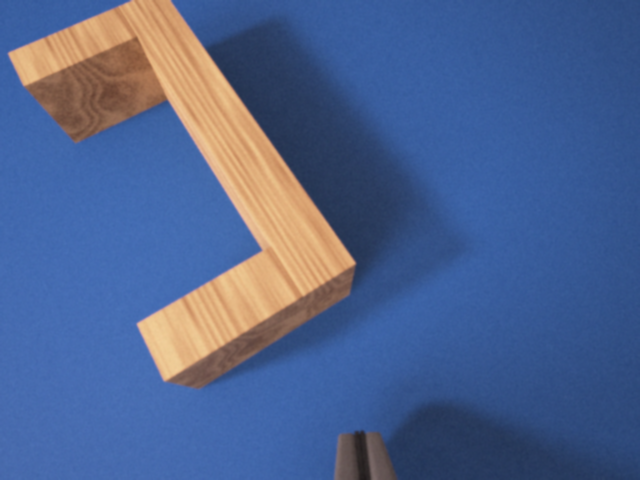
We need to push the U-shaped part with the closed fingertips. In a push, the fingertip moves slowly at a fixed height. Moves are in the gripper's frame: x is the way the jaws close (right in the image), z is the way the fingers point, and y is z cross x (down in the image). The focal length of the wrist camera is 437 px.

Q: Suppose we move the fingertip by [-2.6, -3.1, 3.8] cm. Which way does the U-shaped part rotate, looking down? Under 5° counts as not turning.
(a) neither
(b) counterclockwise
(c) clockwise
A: a
